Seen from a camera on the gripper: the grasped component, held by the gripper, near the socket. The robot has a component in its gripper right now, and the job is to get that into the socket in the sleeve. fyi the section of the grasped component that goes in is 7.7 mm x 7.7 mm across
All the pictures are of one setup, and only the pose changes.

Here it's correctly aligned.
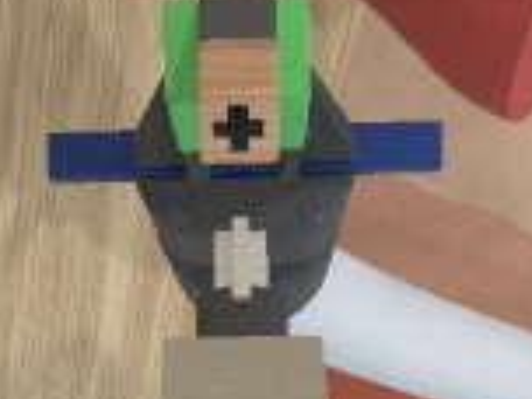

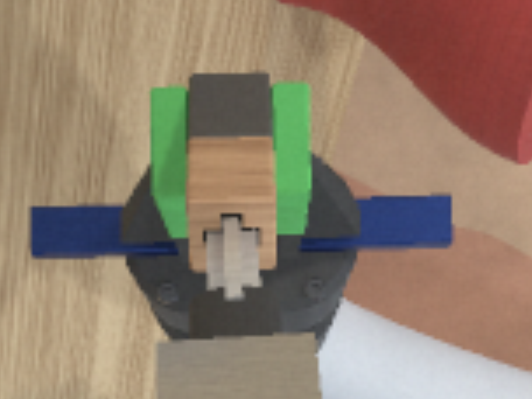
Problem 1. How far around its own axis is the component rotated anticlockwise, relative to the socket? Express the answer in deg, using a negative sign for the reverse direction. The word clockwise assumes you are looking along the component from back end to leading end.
2

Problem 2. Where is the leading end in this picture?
(232, 237)

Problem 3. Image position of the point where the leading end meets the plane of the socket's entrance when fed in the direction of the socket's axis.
(232, 236)
